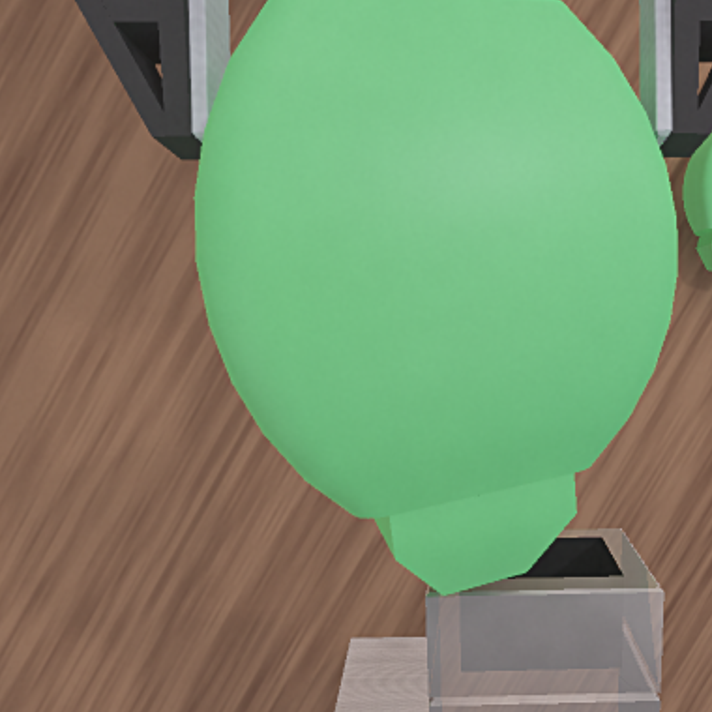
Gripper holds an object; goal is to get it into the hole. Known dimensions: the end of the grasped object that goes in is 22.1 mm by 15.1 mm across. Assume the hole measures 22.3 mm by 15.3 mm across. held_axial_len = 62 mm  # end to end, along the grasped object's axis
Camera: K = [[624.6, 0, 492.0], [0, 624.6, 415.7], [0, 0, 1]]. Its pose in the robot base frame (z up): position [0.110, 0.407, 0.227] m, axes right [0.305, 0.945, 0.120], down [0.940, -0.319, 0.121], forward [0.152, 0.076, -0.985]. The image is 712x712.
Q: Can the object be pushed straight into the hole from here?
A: No. Tilt the object's tail end 5° right and 6° to the far side, pivoting on its tip. Twist it 20° clockwise, as seen from its tail end. Move the object 8.3 mm right and 11.7 mm to the far side. Then guide it straight in.
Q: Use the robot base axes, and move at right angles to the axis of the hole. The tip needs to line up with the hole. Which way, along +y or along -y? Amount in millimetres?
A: 9.6 mm +y
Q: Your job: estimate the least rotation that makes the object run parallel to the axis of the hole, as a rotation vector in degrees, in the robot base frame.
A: [-2, -5, -5]
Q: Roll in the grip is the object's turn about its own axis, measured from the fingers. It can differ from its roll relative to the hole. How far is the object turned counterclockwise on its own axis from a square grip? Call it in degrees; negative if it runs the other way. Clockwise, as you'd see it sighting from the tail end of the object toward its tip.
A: 20
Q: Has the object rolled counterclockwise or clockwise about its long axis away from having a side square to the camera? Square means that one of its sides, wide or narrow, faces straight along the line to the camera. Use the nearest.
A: counterclockwise
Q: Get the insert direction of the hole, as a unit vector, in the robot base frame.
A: [0.96, -0.29, -0.04]
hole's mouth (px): (536, 556)
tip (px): (475, 570)
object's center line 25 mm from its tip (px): (454, 379)
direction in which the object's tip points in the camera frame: [0.09, 0.96, 0.25]
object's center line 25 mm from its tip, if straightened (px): (472, 375)
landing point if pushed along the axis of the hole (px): (476, 591)
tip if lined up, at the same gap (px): (536, 538)
